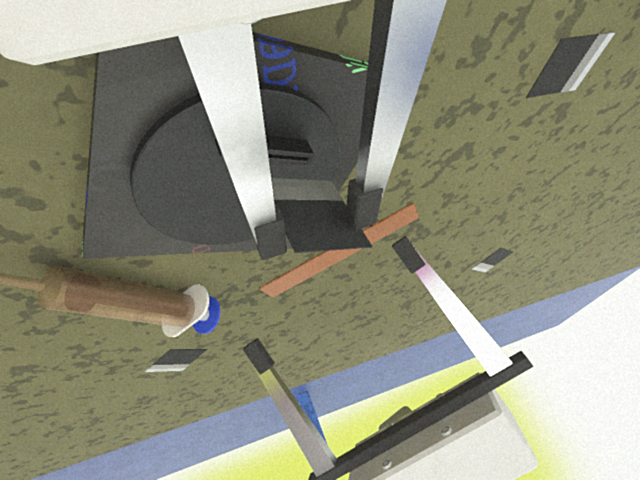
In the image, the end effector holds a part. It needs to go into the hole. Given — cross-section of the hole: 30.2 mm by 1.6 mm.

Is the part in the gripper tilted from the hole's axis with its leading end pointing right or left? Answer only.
left
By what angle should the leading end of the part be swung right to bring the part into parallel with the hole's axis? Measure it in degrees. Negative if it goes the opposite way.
3.4
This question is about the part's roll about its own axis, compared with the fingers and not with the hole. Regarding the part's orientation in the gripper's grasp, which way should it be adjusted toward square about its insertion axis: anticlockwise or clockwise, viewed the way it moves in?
Anticlockwise
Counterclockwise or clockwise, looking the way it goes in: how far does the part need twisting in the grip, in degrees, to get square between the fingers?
counterclockwise, 27.2 degrees
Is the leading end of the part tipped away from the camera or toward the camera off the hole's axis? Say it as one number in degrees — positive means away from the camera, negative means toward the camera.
1.3
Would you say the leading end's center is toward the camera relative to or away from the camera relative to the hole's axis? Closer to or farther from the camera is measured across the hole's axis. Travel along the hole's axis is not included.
away
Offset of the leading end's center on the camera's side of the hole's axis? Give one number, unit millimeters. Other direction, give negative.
-6
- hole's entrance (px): (270, 156)
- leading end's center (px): (296, 180)
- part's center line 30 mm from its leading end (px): (334, 246)
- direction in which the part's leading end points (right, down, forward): [-0.41, -0.74, 0.53]
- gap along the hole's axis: 9 mm
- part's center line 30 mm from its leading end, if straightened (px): (329, 249)
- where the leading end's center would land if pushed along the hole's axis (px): (287, 162)
